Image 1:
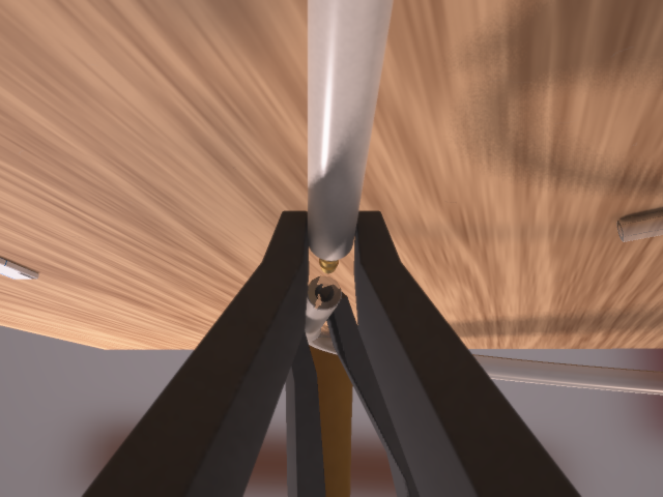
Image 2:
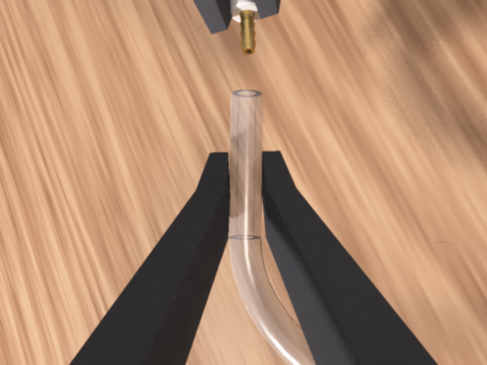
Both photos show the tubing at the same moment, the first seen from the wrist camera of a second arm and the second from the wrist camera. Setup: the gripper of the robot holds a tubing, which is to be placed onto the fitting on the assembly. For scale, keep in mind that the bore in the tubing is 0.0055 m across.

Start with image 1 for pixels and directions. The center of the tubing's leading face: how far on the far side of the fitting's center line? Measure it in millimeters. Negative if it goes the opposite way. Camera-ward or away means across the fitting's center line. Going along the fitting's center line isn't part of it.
-1.0
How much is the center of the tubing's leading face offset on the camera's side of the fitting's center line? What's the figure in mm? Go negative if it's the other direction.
+1.0
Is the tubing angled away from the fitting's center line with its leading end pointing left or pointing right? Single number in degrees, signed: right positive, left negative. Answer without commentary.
+7
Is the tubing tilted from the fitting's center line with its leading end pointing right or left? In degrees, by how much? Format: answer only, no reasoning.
Right, 7 degrees
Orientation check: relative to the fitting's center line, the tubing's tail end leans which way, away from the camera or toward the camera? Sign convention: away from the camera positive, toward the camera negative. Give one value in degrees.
+9
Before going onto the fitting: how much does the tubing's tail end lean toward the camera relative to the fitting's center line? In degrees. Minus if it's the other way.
-9
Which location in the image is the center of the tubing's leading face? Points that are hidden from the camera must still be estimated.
(324, 292)
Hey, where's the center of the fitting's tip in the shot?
(328, 266)
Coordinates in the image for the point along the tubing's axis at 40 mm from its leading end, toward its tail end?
(308, 320)
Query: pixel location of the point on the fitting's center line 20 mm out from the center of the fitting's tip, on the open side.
(325, 297)
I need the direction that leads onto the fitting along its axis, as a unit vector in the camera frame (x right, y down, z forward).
[0.04, -0.48, -0.88]
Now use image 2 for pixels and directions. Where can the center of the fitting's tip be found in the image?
(248, 51)
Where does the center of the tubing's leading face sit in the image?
(247, 93)
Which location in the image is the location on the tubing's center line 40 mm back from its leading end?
(245, 221)
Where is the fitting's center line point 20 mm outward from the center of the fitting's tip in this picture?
(250, 110)
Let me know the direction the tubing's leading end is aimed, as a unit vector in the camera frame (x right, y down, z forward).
[0.02, -1.00, 0.01]
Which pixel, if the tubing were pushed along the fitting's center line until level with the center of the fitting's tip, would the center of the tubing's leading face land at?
(245, 50)
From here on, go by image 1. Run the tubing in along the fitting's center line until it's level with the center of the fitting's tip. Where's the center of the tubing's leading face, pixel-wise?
(326, 269)
